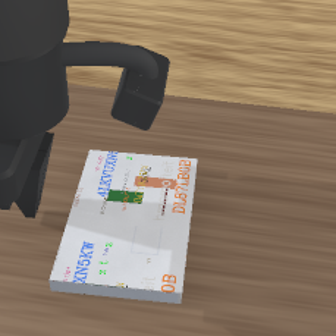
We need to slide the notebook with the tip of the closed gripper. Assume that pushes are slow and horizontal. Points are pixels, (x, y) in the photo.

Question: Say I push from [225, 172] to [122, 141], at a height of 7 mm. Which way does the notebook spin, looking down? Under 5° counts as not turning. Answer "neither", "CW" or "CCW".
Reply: CCW
